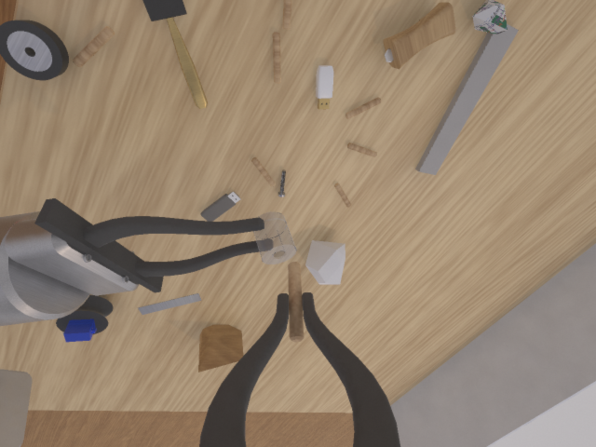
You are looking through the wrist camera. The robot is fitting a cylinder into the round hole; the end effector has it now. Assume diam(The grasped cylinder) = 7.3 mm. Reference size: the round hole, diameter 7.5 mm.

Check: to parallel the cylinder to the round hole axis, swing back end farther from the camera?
yes

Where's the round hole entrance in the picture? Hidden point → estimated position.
[279, 254]

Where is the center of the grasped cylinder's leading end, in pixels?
[294, 263]

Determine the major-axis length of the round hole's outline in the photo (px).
13 px

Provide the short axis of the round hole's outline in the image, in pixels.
6 px

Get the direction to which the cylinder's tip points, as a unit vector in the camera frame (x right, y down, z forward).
[-0.05, -0.81, 0.58]

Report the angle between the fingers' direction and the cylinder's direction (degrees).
40°

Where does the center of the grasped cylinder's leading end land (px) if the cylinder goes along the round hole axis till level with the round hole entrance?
[289, 251]

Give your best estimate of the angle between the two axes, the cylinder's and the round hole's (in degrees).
16°
